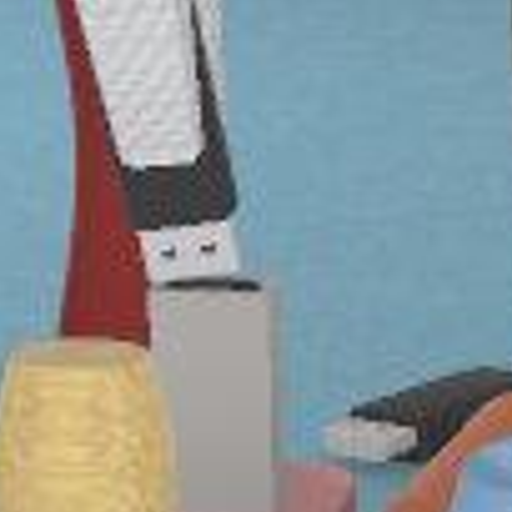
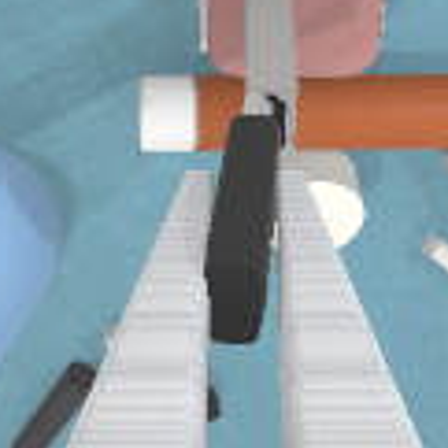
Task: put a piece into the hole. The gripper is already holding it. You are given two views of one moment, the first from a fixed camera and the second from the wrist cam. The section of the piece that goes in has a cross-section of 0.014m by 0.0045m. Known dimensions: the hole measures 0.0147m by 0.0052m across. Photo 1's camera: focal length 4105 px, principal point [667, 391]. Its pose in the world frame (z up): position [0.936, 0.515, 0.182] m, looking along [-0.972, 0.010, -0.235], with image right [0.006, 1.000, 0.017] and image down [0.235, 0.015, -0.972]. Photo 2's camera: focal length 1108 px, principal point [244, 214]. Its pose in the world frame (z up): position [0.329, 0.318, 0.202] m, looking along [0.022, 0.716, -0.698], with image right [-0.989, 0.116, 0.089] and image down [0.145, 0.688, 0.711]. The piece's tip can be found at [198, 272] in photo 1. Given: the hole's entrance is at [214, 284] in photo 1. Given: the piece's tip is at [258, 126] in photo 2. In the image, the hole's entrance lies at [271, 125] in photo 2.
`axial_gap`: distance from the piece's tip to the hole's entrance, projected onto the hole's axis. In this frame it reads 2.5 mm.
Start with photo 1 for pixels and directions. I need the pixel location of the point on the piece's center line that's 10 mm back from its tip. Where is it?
[183, 211]
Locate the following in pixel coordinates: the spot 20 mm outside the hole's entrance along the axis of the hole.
[211, 156]
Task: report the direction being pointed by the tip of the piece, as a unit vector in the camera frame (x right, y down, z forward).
[0.17, 0.91, 0.38]
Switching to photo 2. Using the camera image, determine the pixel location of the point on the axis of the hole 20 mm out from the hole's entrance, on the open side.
[274, 203]
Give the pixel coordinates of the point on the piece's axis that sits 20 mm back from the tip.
[249, 189]
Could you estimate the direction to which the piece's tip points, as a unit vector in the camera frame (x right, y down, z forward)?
[0.09, -0.58, 0.81]
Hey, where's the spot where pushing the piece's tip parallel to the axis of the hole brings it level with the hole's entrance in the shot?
[258, 117]
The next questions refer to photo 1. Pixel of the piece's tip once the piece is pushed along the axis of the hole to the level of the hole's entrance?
[198, 288]
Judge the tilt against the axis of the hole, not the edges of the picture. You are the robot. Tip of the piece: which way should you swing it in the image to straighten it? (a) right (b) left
b
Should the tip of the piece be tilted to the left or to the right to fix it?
The tip should be tilted to the left.
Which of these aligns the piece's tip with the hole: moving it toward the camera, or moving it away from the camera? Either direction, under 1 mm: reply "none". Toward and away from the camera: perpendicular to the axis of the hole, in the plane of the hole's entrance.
away
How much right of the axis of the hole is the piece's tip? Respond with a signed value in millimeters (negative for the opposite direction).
-2.4
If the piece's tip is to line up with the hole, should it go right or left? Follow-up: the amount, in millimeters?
right, 2.4 mm
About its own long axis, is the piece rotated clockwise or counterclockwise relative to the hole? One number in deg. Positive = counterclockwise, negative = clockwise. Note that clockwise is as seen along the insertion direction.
0
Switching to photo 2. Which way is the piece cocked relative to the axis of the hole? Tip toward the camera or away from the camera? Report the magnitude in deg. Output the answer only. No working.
away, 10 deg
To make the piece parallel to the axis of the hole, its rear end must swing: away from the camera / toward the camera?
away
